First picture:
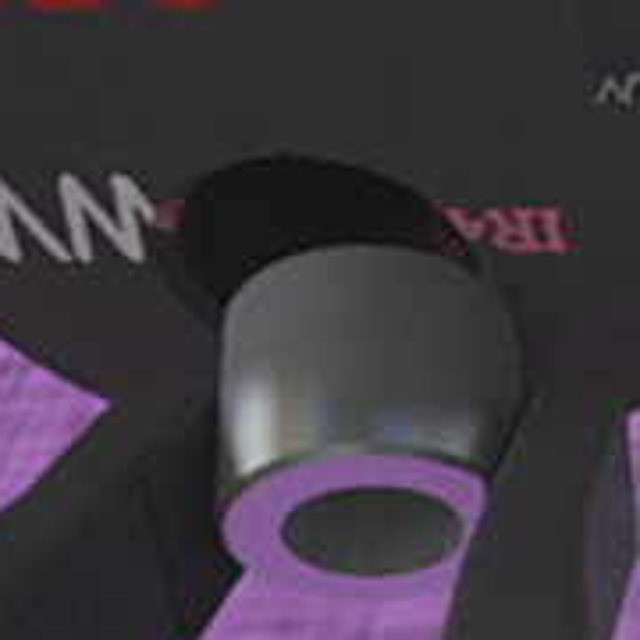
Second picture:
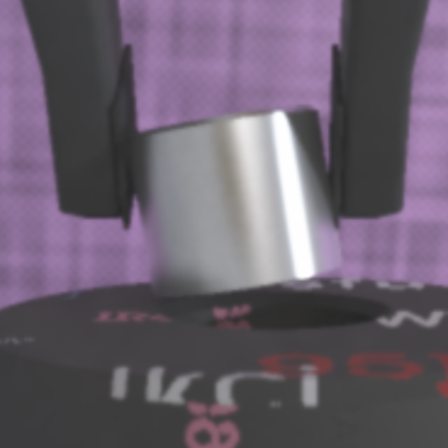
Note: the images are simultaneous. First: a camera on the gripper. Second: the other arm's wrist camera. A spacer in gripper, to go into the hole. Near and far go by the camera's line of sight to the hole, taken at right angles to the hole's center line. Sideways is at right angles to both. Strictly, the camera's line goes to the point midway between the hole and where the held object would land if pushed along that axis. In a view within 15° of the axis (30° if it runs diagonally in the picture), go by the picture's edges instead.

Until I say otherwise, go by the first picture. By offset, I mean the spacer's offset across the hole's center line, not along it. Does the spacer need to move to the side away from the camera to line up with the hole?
No
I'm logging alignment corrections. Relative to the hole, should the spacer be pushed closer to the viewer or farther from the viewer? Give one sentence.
It should be pushed closer to the viewer.
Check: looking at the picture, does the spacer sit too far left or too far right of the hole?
Too far right
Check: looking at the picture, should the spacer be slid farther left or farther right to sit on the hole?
Farther left
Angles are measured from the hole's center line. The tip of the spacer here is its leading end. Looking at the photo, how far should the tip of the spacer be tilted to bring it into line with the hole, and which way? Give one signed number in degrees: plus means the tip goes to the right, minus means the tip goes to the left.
10°
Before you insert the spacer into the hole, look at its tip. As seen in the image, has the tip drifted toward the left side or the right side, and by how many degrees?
The left side, 10 degrees
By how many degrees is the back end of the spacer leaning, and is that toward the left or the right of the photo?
10°, toward the right.
